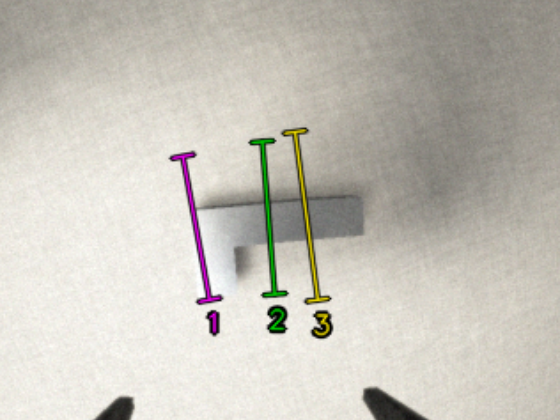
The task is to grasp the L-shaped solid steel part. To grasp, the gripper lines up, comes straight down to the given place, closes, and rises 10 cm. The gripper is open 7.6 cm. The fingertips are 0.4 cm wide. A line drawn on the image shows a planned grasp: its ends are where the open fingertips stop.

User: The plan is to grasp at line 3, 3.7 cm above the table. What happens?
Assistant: The fingers miss it, and close on air.
